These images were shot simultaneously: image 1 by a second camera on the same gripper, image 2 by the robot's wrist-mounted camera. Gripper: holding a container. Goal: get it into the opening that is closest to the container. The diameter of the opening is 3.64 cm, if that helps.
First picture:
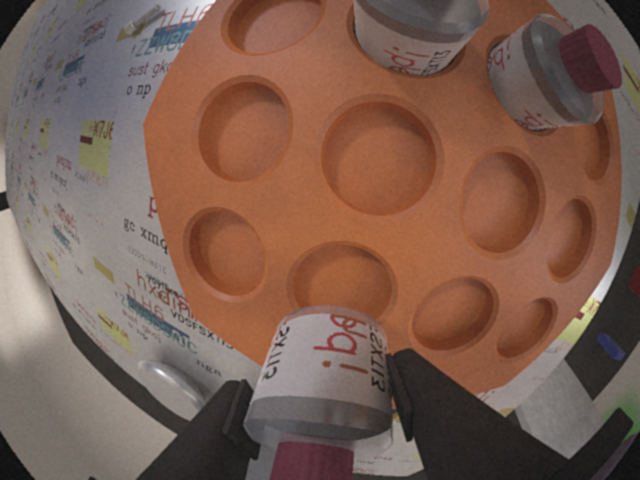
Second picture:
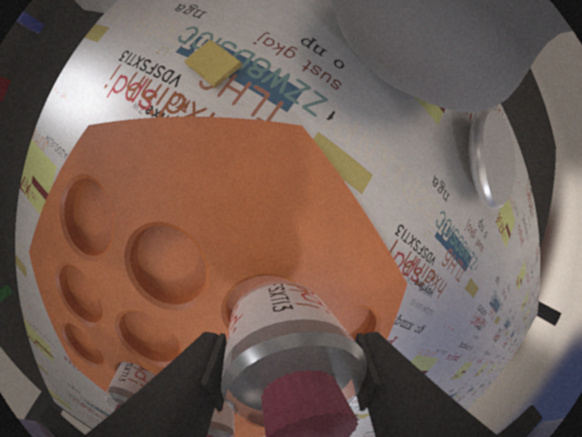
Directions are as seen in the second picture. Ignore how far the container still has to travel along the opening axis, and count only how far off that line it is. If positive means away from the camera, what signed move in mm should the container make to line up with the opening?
+6.8 mm

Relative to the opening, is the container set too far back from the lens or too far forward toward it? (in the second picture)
Too far forward toward the lens, 6.8 mm.
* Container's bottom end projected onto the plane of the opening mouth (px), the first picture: [336, 312]

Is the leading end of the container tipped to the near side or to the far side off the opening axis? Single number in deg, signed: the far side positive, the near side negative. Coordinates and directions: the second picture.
8

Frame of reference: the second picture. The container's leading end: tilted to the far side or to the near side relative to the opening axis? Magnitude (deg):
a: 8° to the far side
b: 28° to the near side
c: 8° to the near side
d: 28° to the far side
a
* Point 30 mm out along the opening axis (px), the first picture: [330, 356]
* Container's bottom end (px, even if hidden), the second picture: [279, 322]
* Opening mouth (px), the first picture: [341, 294]

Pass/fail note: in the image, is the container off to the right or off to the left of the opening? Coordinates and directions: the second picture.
Off to the right
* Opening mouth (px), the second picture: [266, 314]
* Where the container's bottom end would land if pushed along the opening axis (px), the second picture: [274, 300]
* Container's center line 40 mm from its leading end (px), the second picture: [305, 410]
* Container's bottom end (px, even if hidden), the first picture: [331, 340]
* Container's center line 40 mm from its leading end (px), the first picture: [313, 468]
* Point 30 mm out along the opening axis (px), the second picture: [275, 365]

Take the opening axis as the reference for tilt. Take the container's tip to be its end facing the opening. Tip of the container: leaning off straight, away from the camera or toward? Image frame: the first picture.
Toward

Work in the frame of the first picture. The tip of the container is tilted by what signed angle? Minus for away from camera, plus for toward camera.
+8°

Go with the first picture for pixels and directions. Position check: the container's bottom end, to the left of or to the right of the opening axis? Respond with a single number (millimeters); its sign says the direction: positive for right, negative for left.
-0.6
